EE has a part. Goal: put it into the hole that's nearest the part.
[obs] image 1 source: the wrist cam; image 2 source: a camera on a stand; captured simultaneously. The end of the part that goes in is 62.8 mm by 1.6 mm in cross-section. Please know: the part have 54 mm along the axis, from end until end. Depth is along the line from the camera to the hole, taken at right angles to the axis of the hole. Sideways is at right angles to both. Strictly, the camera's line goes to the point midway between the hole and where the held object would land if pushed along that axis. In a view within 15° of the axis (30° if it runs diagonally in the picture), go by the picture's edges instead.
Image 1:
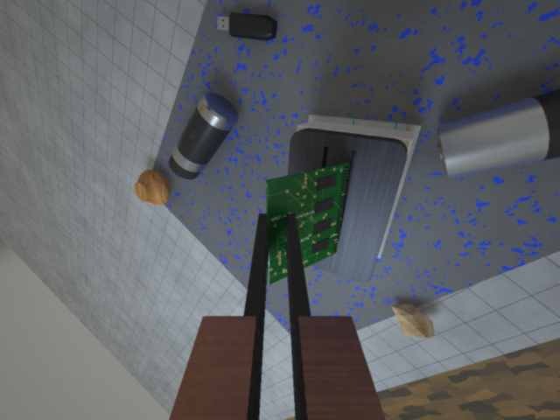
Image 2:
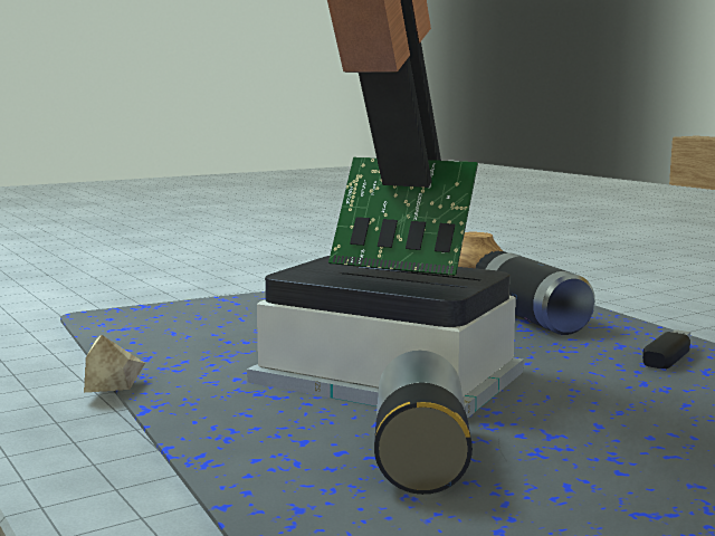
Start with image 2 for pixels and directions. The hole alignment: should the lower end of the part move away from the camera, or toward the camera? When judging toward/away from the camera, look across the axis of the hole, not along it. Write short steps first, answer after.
Image 2: leading end at (390, 269), hole at (401, 279)
Image 1: leading end at (341, 211), hole at (344, 201)
Let g be the gap along the axis, d the offset away from image 2's camera, and s the offset to the right in image 2
s ≈ -5.1 mm
In image 2 it looks 4.8 mm out along the axis: 0.98 g + 0.21 d = 4.8
In image 1 it looks 1.6 mm across the axis (right is positive): -0.71 d - 0.7 s = 1.6
Solving: g = 4.3 mm, d = 2.8 mm
Answer: Toward
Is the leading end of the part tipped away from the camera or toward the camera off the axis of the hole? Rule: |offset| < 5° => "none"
Toward
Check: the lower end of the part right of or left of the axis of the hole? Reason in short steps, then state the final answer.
Leading end at (390, 269), hole at (401, 279)
Gap along the axis ≈ 4.3 mm
Pushed straight in, it lands at (390, 278)
Its miss has a component of 11.3 px left
Scale that way ≈ 2.21 px/mm
Offset = 11.3 / 2.21 = 5.1 mm
Answer: Left
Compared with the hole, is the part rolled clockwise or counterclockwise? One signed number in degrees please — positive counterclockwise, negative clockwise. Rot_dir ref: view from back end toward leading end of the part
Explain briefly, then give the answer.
Across its leading end, its midline runs from (330, 263) to (453, 275)
Matched to the hole, that would run from (332, 264) to (452, 274)
So it's rolled about 3° counterclockwise
Answer: 3
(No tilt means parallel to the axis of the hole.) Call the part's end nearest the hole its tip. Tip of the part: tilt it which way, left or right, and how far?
11° to the right
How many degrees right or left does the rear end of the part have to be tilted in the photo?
11° left.
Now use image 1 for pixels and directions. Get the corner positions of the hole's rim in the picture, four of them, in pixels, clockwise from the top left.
(352, 152), (355, 152), (338, 241), (335, 240)
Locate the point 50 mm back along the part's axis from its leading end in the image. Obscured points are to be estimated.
(274, 235)
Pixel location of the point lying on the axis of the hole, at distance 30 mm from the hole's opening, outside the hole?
(331, 221)
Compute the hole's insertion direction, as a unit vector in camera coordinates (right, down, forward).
[0.46, -0.39, 0.80]
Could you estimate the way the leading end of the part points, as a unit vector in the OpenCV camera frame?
[0.83, -0.25, 0.50]
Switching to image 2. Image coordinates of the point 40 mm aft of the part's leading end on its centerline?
(407, 188)
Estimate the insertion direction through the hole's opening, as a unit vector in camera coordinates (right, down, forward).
[0.00, 0.98, 0.20]
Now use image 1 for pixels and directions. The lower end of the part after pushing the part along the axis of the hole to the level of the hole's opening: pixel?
(342, 209)
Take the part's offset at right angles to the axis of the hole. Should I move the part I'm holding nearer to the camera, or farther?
I should move it nearer.
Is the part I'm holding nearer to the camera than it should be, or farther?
It's farther than it should be.
